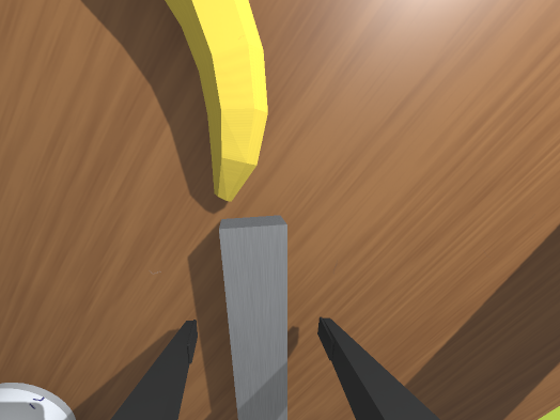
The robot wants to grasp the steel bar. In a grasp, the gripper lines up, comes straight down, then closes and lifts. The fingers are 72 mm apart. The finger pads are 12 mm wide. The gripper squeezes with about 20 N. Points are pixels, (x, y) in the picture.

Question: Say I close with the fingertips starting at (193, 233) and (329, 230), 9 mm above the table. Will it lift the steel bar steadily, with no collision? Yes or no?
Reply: No
